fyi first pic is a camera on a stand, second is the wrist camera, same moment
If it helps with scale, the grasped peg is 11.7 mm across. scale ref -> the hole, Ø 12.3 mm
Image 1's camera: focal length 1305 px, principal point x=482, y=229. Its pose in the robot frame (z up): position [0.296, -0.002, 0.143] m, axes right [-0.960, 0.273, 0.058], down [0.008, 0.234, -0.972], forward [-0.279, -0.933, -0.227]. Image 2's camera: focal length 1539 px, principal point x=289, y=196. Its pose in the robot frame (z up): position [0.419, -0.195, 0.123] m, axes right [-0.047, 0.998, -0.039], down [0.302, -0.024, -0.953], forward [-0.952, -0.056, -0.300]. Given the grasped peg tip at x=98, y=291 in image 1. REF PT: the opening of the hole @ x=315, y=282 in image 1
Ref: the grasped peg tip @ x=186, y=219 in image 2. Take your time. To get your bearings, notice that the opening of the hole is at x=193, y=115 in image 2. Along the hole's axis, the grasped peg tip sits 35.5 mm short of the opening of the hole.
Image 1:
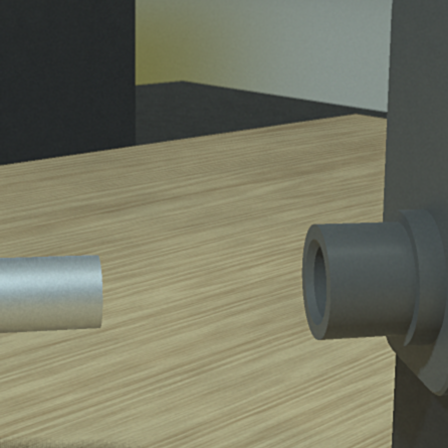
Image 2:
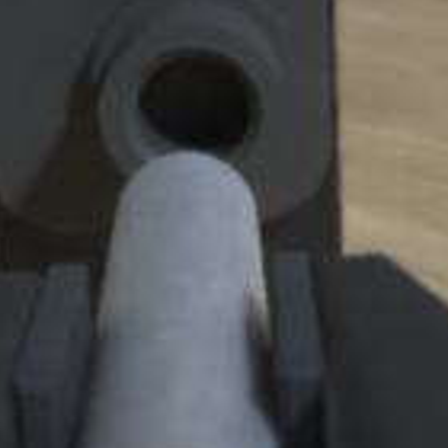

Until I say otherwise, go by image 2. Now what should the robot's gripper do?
It's lined up and straight, so guide it straight in.
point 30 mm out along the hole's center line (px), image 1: x=134, y=290
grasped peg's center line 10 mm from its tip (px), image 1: x=32, y=294
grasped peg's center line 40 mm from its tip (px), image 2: x=179, y=426
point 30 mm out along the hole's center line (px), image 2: x=187, y=200
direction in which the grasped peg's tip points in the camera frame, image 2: [-0.05, -0.29, 0.96]
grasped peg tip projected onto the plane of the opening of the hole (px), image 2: x=193, y=114
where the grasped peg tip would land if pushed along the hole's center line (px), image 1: x=315, y=281
